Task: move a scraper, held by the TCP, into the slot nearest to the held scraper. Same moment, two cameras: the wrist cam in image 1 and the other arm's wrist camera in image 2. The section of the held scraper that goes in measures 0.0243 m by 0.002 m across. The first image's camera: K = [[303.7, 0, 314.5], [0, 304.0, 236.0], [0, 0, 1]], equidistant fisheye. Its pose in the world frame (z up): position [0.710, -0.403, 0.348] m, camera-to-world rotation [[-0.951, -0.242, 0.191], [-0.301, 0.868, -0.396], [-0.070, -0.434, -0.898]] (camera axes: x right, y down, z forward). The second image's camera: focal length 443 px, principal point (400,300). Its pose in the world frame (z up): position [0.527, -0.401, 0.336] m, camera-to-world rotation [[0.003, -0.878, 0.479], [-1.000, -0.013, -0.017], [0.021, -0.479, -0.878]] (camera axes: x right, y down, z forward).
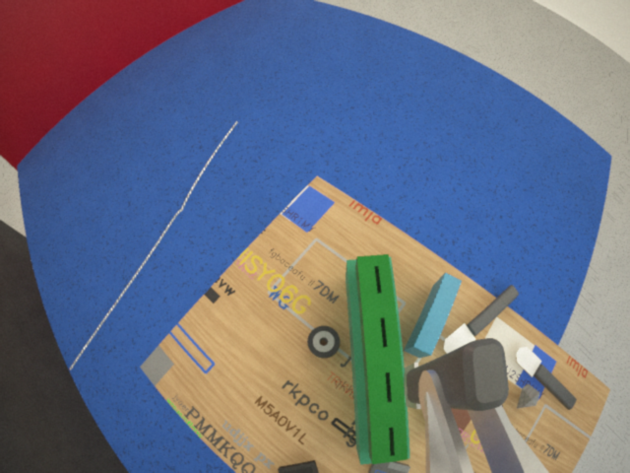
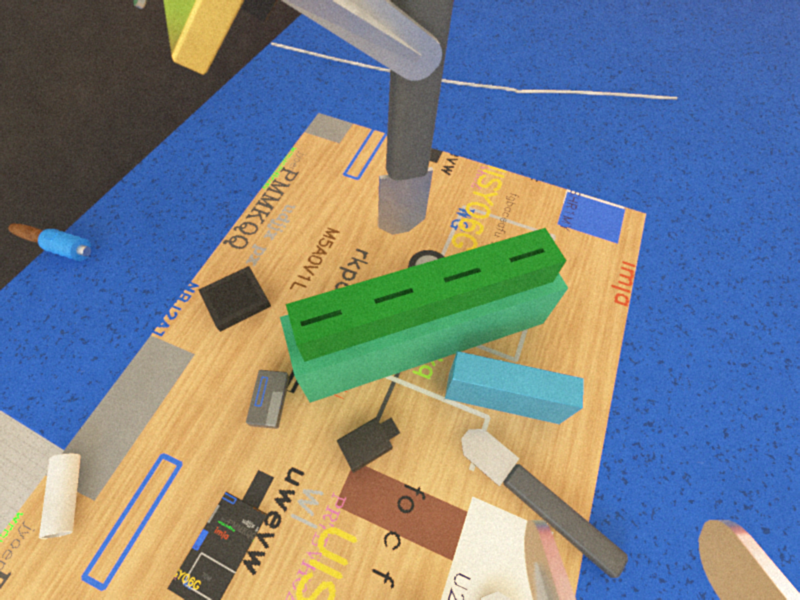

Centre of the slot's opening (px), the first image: (388,387)
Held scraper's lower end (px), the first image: (405,387)
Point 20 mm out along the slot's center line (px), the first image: (392,388)
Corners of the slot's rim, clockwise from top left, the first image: (385,372), (389,372), (391,402), (387,402)
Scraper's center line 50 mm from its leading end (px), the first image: (422,385)
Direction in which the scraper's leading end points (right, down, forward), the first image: [0.12, 0.49, 0.86]
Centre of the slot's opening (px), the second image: (393,295)
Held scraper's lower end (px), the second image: (400,232)
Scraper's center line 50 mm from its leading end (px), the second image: (408,153)
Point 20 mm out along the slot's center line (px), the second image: (394,279)
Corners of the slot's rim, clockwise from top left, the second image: (373,299), (411,287), (413,292), (375,304)
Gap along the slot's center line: 64.9 mm
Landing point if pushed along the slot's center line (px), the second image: (398,294)
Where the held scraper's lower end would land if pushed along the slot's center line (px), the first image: (388,384)

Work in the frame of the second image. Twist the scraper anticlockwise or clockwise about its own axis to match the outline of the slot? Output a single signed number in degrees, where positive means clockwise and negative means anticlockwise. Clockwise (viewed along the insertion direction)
-2

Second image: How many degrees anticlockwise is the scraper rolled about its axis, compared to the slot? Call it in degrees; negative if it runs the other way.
-2

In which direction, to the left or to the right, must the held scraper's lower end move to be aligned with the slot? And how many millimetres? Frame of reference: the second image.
Left, 2.7 mm

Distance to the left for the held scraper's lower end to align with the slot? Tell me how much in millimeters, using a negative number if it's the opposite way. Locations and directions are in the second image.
+2.7

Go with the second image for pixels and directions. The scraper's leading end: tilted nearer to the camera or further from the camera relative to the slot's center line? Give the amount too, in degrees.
Nearer, 4 deg

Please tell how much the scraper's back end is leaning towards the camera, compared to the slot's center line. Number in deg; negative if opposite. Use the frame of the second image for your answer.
-4

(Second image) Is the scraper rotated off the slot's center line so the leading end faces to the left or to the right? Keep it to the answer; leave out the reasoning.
Left

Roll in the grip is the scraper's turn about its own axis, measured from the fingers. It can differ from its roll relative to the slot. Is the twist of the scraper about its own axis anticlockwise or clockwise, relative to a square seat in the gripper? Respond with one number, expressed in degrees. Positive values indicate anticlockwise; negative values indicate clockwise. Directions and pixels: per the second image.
0
